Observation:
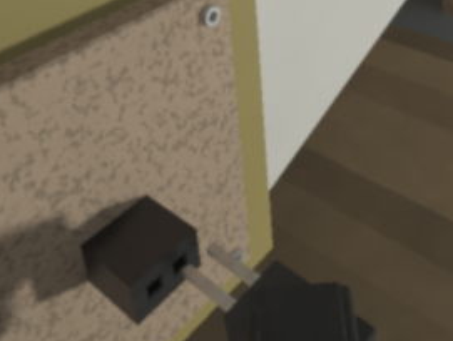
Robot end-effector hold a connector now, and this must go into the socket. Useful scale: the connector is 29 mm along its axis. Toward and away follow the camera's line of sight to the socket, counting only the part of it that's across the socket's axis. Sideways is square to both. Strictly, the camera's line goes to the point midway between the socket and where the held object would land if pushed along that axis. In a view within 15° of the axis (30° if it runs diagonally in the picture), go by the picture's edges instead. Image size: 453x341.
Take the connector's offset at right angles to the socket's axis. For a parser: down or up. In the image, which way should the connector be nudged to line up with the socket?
down

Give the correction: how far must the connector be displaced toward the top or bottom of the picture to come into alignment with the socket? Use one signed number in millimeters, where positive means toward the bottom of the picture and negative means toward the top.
+4 mm

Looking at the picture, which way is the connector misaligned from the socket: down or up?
Up

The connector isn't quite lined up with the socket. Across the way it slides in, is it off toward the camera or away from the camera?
away

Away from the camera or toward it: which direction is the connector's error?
Away from the camera.
